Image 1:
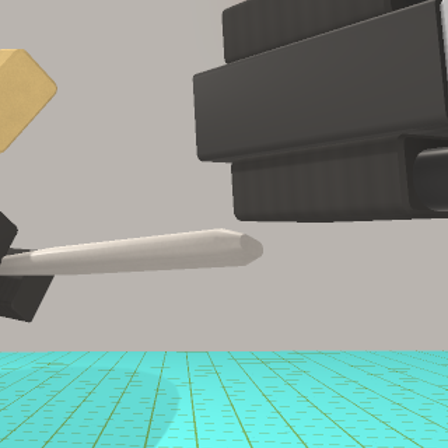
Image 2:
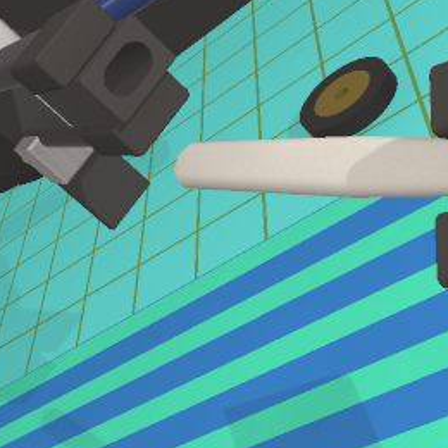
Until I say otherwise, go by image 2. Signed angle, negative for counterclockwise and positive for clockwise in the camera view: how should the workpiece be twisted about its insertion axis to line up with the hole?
23°
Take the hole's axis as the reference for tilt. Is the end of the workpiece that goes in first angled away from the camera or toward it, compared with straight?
toward
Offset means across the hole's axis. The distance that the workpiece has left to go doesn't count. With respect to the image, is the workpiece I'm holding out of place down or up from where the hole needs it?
down
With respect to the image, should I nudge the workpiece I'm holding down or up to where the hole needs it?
up
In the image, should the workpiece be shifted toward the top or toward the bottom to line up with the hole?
Toward the top
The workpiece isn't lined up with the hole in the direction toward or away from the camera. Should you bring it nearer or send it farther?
Nearer
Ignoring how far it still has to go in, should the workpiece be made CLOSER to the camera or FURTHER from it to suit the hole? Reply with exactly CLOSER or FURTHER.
CLOSER
